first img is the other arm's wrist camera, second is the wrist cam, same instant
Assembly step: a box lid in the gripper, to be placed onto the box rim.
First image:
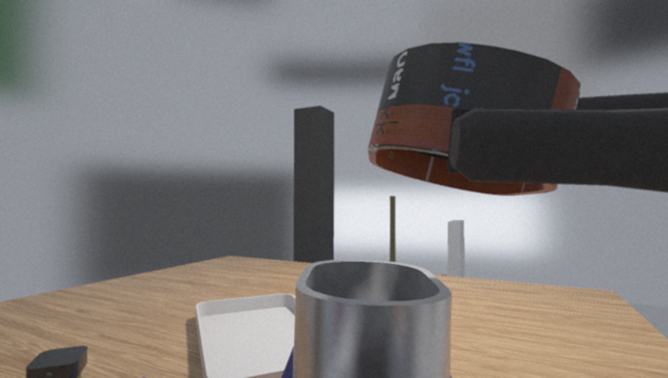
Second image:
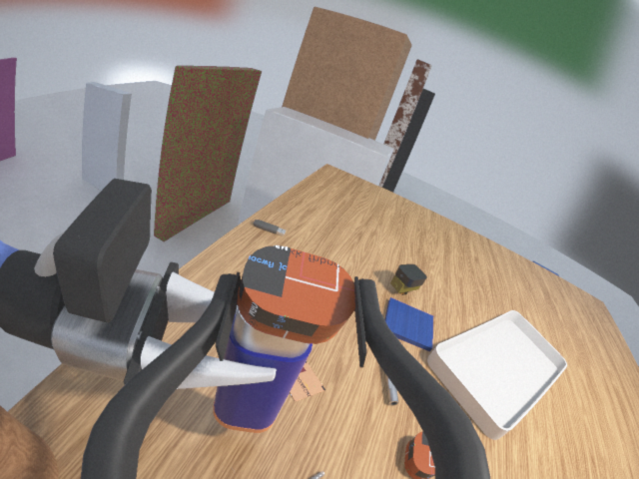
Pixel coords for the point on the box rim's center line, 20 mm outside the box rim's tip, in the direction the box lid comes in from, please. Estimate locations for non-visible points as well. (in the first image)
(371, 179)

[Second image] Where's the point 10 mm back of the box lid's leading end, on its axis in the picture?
(297, 292)

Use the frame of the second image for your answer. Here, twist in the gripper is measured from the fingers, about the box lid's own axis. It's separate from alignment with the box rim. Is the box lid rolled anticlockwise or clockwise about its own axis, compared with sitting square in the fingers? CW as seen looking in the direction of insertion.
Clockwise

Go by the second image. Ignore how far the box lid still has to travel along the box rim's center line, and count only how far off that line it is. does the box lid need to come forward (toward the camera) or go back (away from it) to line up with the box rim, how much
back, 15 mm

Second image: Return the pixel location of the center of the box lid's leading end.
(290, 305)

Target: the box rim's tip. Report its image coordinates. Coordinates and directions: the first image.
(369, 276)

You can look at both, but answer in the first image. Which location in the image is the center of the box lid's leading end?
(446, 175)

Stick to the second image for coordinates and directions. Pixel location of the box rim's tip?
(279, 312)

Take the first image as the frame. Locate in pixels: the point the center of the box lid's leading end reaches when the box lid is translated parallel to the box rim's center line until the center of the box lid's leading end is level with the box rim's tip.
(443, 278)

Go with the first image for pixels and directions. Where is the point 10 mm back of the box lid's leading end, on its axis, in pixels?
(457, 128)

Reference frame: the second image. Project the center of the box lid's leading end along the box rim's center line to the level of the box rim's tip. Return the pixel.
(279, 335)

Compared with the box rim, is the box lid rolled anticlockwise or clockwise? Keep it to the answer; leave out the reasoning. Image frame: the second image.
Clockwise

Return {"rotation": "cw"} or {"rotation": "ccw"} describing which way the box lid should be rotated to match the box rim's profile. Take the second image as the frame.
{"rotation": "ccw"}

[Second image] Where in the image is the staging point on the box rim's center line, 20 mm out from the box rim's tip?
(289, 283)

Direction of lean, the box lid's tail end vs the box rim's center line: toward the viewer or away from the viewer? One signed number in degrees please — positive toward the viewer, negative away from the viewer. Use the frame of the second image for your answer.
12

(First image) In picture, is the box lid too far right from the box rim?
Yes
